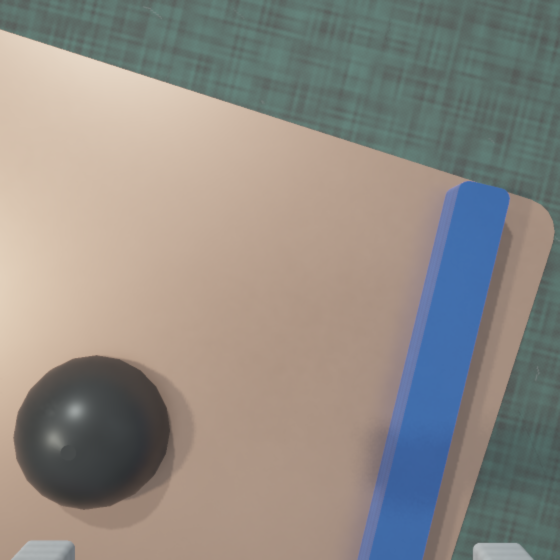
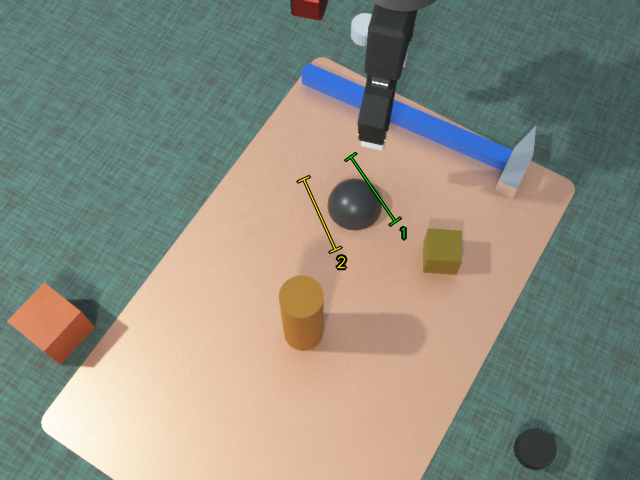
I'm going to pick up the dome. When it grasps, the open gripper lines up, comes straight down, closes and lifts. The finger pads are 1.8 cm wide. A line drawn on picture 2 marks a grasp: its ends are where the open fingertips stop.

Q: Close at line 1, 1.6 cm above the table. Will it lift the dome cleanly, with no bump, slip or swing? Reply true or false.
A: false
